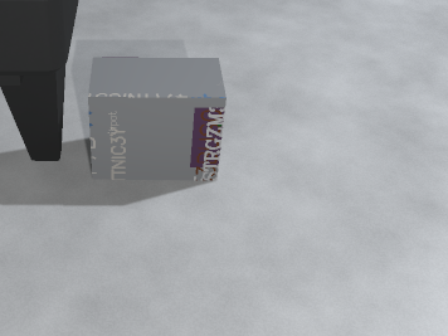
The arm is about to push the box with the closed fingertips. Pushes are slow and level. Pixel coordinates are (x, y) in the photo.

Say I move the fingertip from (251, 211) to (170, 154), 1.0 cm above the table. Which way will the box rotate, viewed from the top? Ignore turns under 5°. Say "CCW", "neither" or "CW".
CCW
